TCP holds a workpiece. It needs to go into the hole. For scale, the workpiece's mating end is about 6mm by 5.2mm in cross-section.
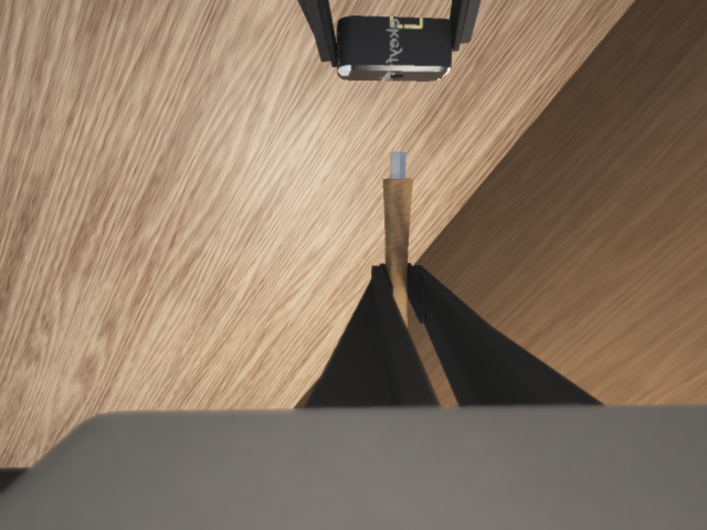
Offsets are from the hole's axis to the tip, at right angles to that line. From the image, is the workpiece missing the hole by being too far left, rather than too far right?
No

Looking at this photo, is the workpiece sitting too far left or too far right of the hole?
It's sitting too far right.

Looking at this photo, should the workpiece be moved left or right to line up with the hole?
It should be moved left.
